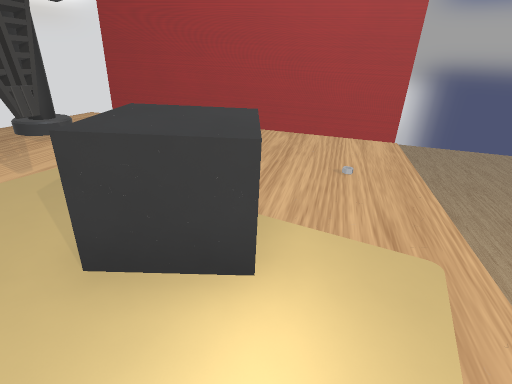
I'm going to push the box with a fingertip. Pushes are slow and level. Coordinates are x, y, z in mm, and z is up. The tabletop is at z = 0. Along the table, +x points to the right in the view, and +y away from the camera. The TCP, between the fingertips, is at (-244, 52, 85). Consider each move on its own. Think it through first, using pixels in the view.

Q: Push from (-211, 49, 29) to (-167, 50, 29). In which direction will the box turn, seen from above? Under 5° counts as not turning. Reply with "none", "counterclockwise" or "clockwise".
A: Center of mass: (184, 177)
Path: (88, 193) to (145, 195)
The line of the push goes through the center of mass.
That leaves almost no lever to turn it.
Answer: none

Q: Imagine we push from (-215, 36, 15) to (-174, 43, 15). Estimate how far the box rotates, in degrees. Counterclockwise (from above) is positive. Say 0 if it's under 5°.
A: Center of mass: (184, 177)
Path: (77, 216) to (135, 214)
The line of the push goes through the center of mass.
That leaves almost no lever to turn it.
Answer: 0

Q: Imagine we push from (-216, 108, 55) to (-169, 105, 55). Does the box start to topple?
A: Center of mass: (184, 177)
Path: (111, 140) to (161, 144)
The push is 55 mm up, and the edge of the base is 67 mm past the center of mass.
Tipping takes table friction over about 1.2, and most tables have less.
Answer: No

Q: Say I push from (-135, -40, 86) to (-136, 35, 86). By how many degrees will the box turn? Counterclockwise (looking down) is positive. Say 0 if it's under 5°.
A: Center of mass: (184, 177)
Path: (133, 163) to (175, 127)
The line of the push goes through the center of mass.
That leaves almost no lever to turn it.
Answer: 0

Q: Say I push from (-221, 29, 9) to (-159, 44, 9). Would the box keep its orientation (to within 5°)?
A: Center of mass: (184, 177)
Path: (64, 228) to (155, 221)
The line of the push goes through the center of mass.
That leaves almost no lever to turn it.
Answer: Yes
